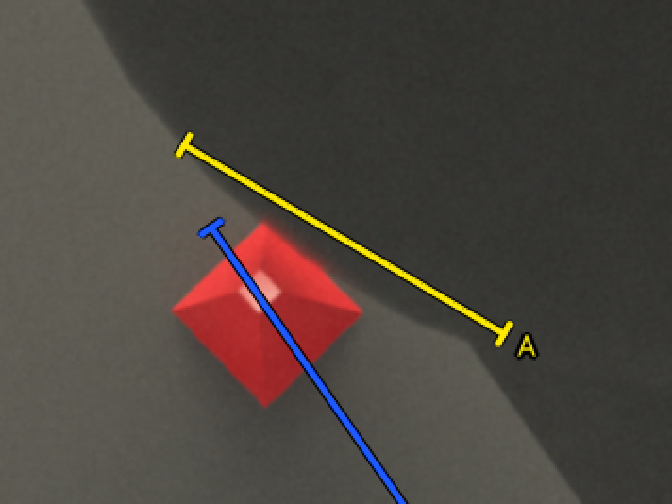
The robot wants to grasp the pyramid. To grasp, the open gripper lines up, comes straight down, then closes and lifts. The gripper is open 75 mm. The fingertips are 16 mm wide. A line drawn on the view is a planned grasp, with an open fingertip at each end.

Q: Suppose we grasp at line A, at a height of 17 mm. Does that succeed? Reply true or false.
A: false
